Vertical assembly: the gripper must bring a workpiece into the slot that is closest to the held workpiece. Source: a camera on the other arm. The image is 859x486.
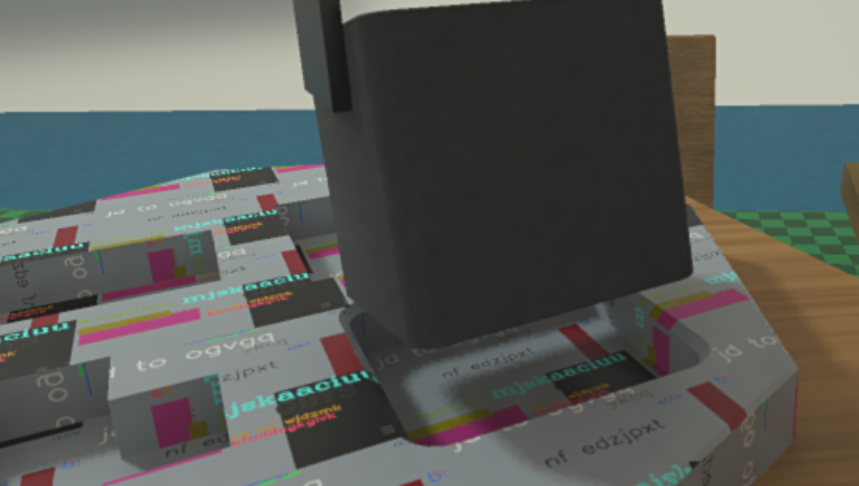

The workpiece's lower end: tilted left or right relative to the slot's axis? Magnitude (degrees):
right, 5°
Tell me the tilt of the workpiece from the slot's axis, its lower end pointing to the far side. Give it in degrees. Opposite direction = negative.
-11
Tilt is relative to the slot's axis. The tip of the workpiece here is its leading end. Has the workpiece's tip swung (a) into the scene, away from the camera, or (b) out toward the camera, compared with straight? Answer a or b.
b
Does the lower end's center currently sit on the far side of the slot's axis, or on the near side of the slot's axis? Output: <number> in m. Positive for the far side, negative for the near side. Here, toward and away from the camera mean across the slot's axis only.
0.0005
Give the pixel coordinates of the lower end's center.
[510, 284]
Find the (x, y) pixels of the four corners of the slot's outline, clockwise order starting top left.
[342, 307], [575, 253], [712, 353], [418, 447]
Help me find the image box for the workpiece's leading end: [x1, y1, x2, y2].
[341, 239, 705, 355]
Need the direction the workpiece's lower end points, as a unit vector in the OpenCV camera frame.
[0.13, 0.98, 0.12]
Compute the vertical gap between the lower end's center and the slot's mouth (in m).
0.0098 m
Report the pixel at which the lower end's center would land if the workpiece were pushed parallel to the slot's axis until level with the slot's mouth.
[513, 328]
